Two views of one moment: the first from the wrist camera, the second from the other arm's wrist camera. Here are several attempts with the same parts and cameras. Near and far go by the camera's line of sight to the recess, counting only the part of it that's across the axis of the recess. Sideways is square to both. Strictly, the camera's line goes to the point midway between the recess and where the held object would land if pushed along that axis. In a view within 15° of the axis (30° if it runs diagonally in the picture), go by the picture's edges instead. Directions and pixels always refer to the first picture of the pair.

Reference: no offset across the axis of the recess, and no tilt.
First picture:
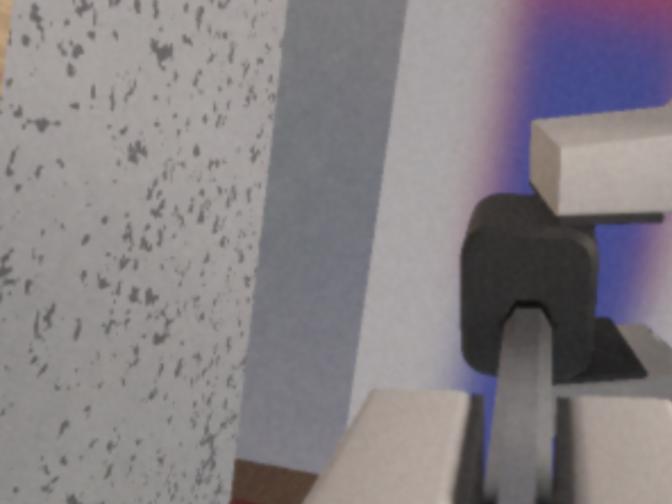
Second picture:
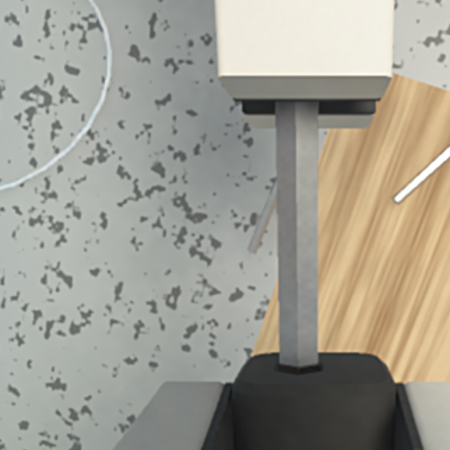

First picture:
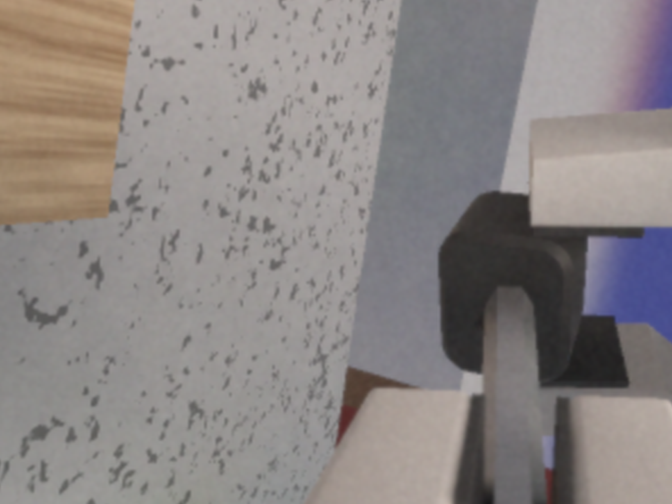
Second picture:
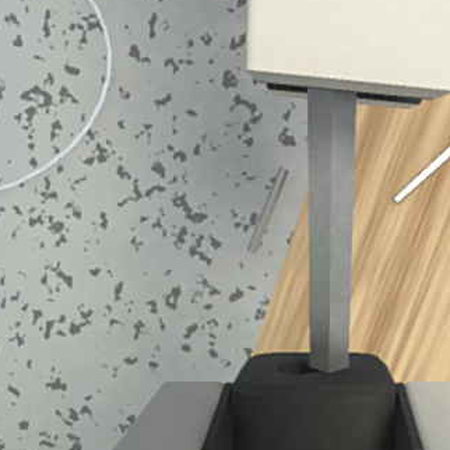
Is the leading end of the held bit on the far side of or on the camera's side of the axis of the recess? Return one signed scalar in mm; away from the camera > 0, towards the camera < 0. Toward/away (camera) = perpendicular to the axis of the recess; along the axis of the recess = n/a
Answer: -5
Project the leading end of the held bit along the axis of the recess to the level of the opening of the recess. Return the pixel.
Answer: (510, 301)
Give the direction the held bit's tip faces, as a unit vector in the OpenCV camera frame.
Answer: [-0.04, -0.48, 0.88]

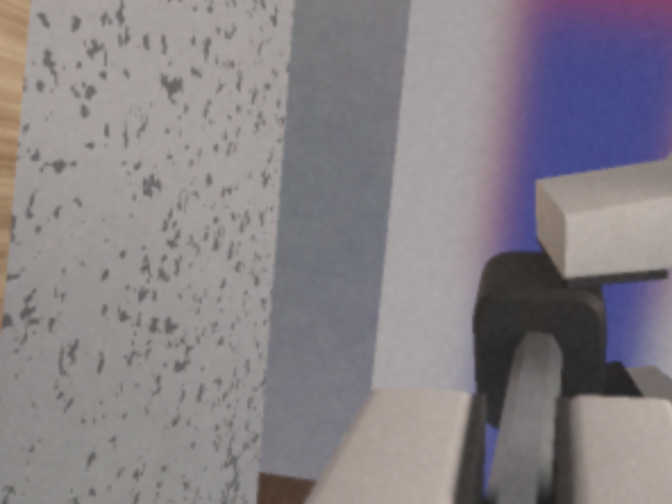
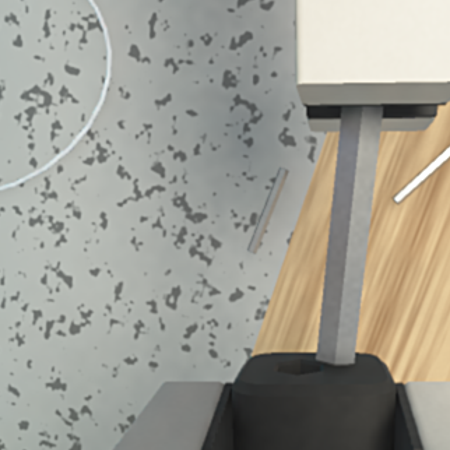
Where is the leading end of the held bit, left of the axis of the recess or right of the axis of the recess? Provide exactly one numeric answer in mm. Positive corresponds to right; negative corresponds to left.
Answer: 0
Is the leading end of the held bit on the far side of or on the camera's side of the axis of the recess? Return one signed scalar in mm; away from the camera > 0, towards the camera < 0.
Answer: -5
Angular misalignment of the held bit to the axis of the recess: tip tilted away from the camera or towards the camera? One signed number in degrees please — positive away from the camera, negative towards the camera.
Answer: 5.8
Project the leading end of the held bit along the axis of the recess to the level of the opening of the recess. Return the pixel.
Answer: (538, 348)
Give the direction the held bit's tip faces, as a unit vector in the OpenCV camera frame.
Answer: [0.05, -0.31, 0.95]

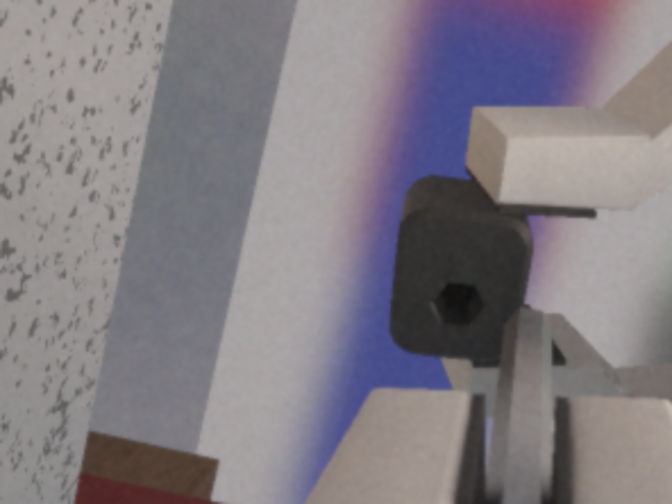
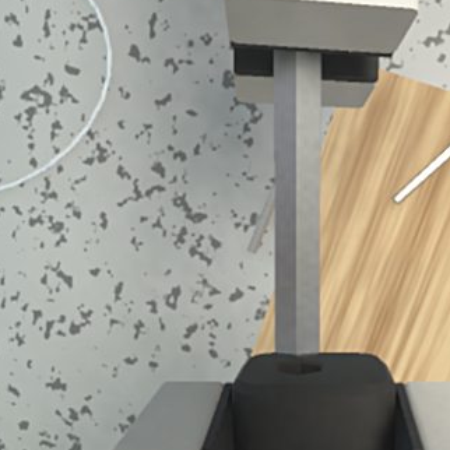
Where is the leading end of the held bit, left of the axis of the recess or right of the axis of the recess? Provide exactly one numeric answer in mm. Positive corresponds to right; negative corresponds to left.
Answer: 9
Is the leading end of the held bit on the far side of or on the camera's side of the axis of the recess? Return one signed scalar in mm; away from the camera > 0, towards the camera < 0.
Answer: 2
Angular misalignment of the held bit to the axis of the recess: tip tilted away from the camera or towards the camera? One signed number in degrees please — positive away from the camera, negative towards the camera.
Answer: 1.6
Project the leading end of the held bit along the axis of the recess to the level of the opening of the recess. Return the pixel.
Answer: (525, 311)
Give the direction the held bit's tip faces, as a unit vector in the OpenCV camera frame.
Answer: [0.02, -0.40, 0.92]

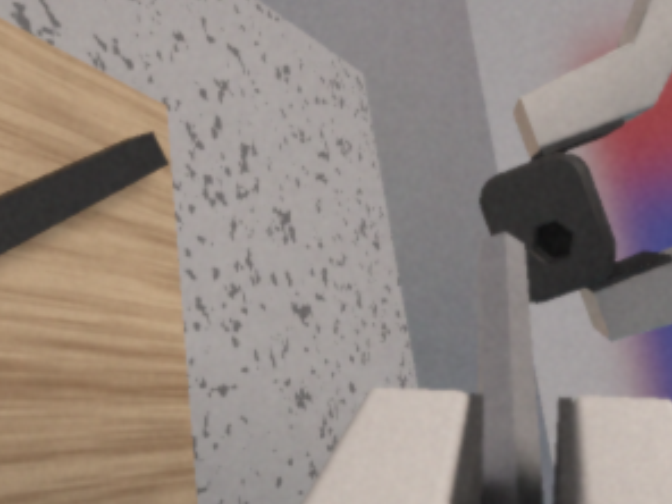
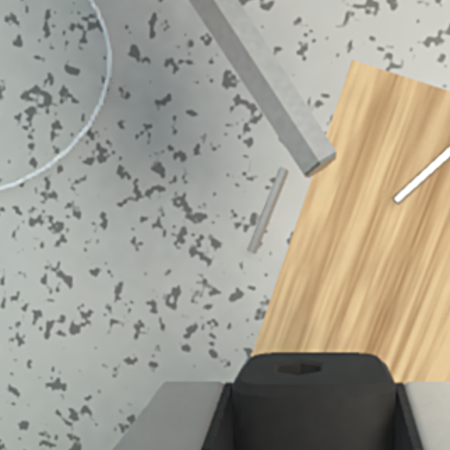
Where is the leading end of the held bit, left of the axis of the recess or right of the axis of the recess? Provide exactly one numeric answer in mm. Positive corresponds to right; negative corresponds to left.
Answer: -4
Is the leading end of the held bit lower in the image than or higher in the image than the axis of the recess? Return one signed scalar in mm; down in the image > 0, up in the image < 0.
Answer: -2
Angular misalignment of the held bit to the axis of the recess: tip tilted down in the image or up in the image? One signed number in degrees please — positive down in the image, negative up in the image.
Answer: -32.6
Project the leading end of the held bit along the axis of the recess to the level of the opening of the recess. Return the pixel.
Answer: (528, 229)
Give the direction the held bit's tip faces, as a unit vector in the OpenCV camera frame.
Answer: [-0.06, -0.67, 0.74]
